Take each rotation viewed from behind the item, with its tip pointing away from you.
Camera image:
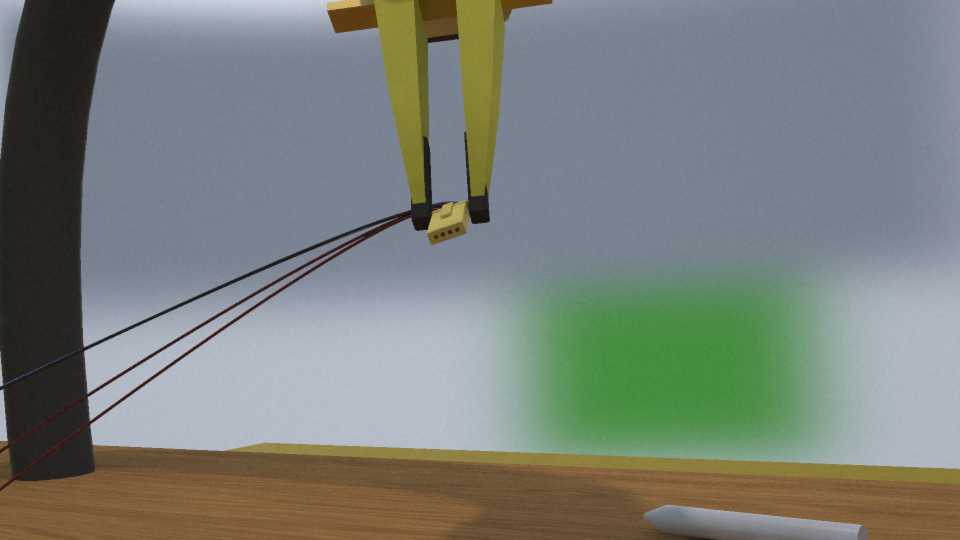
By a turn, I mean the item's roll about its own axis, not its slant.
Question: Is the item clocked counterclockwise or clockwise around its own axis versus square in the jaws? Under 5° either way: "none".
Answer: clockwise

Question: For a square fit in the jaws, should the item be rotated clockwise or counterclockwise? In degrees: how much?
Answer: 13° counterclockwise
